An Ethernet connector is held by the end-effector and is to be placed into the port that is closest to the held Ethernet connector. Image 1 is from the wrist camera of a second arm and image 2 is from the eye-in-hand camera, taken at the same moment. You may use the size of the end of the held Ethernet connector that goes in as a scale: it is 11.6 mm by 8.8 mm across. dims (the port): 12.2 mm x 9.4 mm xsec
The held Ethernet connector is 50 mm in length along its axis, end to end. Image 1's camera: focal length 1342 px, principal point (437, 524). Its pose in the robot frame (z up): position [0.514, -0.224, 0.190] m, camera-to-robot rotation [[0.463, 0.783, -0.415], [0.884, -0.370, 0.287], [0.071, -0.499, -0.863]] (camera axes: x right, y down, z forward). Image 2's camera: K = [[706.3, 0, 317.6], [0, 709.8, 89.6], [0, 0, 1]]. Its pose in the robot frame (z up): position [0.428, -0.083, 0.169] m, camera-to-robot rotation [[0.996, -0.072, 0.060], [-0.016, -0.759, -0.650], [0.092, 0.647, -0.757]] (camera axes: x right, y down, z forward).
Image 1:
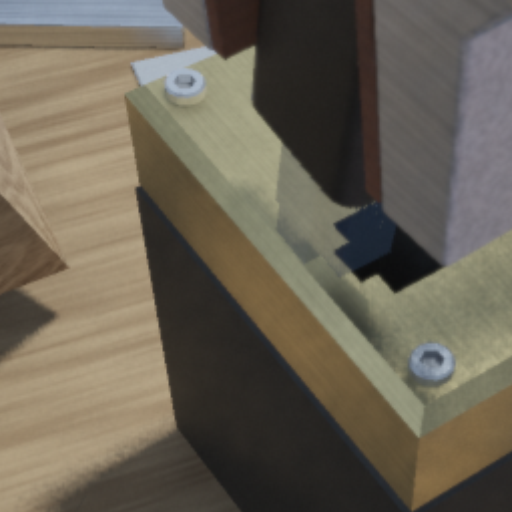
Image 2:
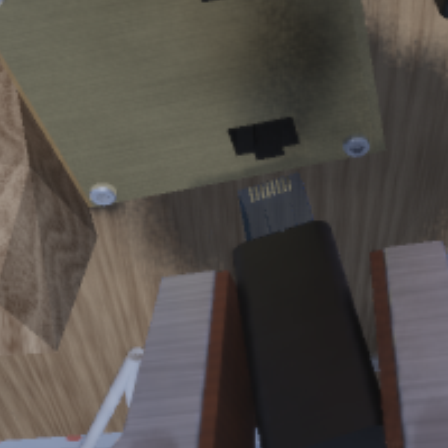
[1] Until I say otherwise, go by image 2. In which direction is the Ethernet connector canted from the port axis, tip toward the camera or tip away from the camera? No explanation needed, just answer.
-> away
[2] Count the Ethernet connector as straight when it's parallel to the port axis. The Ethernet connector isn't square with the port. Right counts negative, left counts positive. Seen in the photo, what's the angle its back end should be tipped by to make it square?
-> 6.8°
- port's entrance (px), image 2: (263, 136)
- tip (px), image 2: (272, 192)
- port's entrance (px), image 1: (388, 245)
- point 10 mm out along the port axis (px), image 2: (265, 176)
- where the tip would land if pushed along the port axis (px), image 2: (271, 164)
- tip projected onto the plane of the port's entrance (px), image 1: (332, 271)
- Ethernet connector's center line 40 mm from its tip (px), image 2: (318, 394)
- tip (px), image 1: (332, 227)
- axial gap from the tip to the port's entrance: 7.1 mm
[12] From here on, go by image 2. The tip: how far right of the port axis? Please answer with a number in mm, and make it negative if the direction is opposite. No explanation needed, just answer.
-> 1.1
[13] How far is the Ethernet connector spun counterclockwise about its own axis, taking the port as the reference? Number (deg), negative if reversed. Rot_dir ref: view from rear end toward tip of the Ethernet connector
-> 1.5
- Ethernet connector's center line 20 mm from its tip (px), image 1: (356, 93)
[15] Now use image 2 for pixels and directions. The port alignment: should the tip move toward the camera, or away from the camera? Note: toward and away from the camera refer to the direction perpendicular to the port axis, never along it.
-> toward
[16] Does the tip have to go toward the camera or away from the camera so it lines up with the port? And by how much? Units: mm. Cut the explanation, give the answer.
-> toward, 7.4 mm
